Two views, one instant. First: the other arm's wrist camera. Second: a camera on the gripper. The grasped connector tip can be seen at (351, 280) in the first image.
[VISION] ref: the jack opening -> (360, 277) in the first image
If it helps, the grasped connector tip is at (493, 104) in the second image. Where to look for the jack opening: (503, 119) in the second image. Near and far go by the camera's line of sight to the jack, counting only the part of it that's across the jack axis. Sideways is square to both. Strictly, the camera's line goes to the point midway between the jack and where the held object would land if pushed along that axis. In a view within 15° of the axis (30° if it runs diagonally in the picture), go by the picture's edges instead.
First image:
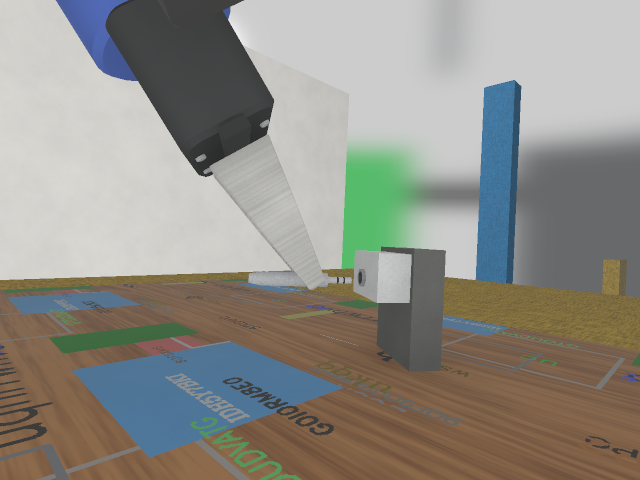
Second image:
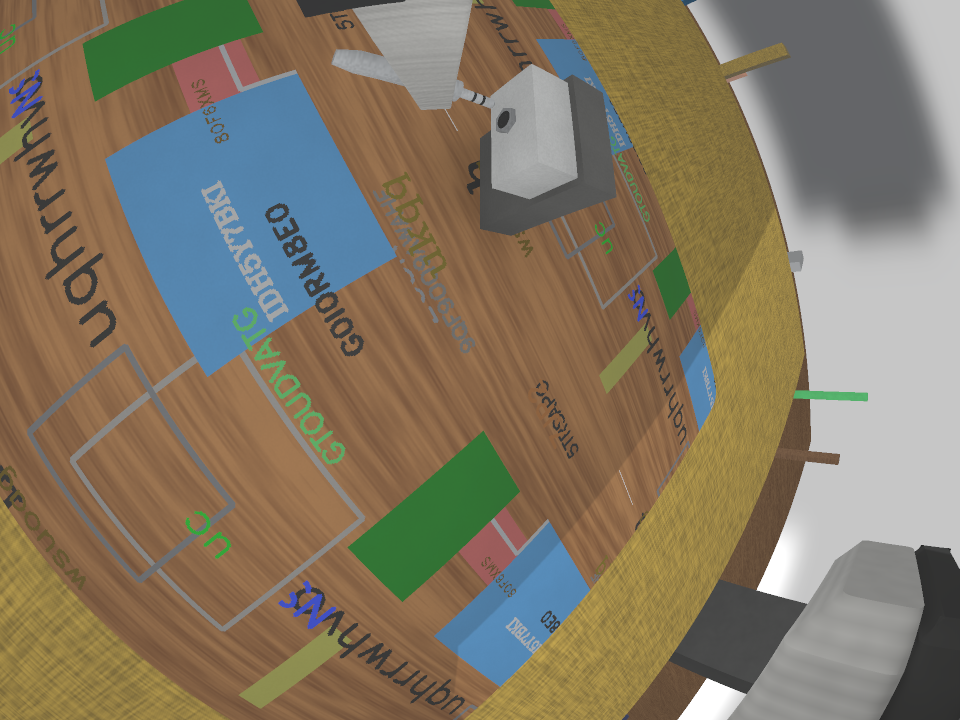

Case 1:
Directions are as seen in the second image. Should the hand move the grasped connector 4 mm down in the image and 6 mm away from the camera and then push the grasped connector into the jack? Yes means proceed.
No. That move goes the wrong way. Shift the grasped connector 4 mm down in the image and 6 mm towards the camera. Then guide it straight in.
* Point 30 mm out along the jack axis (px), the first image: (304, 276)
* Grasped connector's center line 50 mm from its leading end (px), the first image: (259, 278)
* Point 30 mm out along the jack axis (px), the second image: (422, 91)
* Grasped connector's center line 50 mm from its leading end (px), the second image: (351, 60)
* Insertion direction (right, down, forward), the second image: [0.83, 0.00, 0.55]
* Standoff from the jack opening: 3 mm
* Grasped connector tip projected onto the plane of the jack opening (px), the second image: (499, 106)
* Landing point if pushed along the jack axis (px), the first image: (356, 280)
